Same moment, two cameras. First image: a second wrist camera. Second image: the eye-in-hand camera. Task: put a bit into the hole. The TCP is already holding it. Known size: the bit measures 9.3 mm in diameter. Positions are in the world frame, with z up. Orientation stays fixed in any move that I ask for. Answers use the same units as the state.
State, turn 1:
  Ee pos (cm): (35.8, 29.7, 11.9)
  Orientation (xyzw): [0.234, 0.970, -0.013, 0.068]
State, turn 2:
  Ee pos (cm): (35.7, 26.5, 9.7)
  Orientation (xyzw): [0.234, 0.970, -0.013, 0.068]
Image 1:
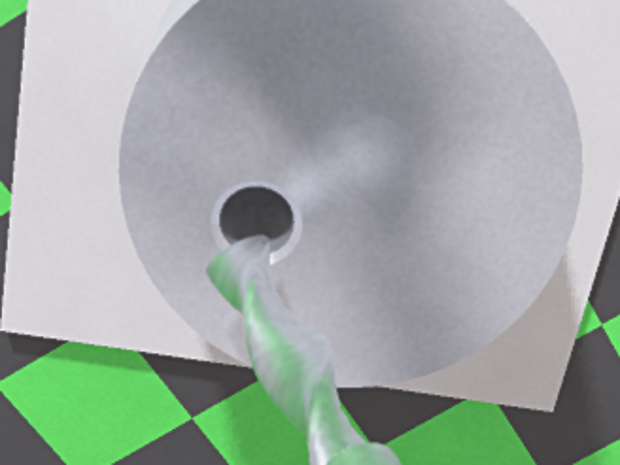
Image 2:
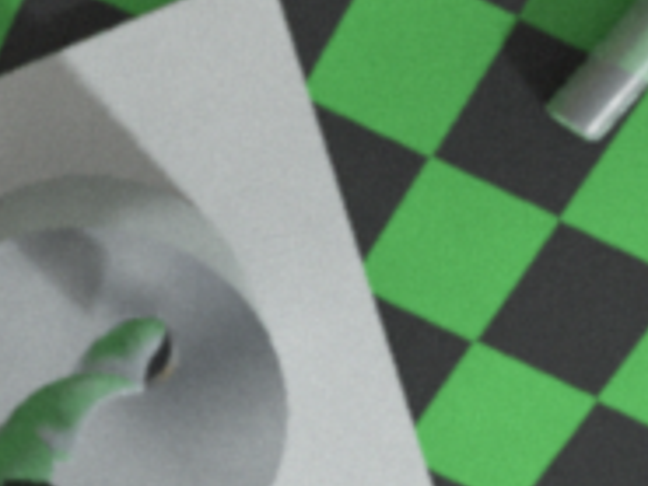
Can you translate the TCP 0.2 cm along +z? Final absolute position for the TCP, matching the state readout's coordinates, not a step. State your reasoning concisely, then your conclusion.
Now at (35.7, 26.5, 9.7)
Move by (0.0, 0.0, 0.2)
x: 35.7 + 0.0 = 35.7
y: 26.5 + 0.0 = 26.5
z: 9.7 + 0.2 = 9.9
Answer: (35.7, 26.5, 9.9)
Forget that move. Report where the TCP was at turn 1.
(35.8, 29.7, 11.9)
